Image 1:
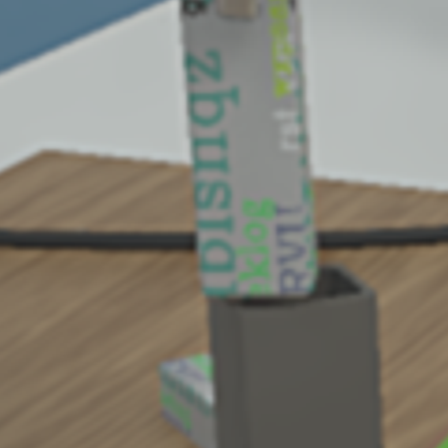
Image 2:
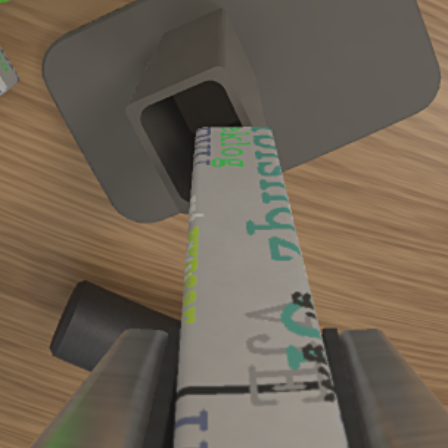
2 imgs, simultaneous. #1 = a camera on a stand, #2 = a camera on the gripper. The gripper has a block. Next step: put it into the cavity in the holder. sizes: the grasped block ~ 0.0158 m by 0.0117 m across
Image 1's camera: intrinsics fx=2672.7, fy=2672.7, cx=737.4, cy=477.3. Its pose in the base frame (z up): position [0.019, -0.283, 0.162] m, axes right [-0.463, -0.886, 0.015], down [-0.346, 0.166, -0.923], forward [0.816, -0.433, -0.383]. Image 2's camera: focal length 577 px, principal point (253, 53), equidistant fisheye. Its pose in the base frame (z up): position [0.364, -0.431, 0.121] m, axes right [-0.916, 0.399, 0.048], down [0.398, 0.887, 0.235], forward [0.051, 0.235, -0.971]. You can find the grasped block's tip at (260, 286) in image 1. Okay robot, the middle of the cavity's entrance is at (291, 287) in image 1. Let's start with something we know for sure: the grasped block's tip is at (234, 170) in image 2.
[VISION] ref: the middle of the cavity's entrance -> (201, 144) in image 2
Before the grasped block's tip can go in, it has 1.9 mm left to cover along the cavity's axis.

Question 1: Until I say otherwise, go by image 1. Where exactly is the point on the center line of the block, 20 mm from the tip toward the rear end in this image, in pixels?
(251, 153)

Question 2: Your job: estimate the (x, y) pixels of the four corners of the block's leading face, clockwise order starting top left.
(216, 276), (311, 274), (305, 296), (208, 298)

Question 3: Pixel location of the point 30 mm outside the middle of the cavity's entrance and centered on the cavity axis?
(280, 88)

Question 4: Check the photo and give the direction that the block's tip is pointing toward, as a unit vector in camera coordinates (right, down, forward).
[0.00, 0.92, 0.40]

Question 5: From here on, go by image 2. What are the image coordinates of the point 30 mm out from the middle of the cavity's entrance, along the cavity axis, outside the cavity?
(191, 246)

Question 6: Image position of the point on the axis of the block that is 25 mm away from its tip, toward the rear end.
(240, 260)

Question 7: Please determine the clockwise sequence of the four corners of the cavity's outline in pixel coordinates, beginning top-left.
(134, 111), (218, 75), (266, 174), (185, 207)

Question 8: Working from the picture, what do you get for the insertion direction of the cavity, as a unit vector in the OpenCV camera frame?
[-0.05, -0.24, 0.97]

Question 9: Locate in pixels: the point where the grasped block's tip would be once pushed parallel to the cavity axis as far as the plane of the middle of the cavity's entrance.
(234, 165)

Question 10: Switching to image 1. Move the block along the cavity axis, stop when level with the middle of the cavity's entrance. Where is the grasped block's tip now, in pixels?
(261, 299)

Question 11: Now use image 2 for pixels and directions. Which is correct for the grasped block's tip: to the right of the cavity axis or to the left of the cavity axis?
right

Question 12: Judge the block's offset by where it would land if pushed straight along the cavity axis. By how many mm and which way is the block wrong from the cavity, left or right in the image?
5.4 mm right

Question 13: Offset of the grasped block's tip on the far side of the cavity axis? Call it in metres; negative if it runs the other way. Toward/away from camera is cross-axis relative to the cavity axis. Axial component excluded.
0.0036

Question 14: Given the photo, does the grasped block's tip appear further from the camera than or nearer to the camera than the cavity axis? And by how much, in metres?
0.0036 m further

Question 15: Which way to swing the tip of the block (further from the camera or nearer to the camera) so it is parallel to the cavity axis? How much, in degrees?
1° further

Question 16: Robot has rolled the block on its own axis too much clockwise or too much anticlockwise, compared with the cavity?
clockwise

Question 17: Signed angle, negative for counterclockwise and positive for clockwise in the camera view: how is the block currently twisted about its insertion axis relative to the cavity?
24°

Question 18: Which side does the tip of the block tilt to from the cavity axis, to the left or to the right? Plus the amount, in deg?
1° left

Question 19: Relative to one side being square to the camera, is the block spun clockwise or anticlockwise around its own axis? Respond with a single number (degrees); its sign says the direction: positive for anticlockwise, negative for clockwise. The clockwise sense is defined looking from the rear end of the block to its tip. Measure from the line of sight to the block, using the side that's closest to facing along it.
-3
